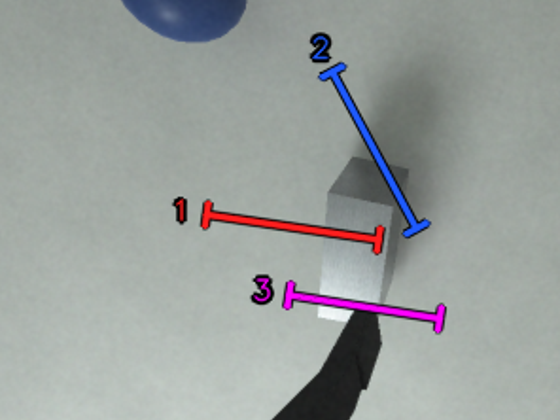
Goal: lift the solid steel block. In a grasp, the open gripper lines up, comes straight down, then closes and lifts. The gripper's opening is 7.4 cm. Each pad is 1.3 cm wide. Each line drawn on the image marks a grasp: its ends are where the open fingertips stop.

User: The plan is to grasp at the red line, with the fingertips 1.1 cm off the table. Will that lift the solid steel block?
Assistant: No
